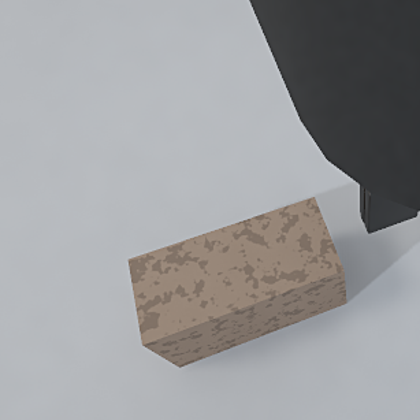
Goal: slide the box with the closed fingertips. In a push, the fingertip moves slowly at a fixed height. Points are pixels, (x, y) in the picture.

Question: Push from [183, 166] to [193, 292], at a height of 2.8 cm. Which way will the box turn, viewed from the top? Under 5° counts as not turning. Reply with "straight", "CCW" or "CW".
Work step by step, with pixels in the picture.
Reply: In the picture, it goes mostly down.
The center of mass is at [246, 283]. Projected to the push's height, it's at [238, 270].
The push's line passes left of the center of mass.
Pushing down, left of the center of mass, turns it counterclockwise.
Answer: CCW
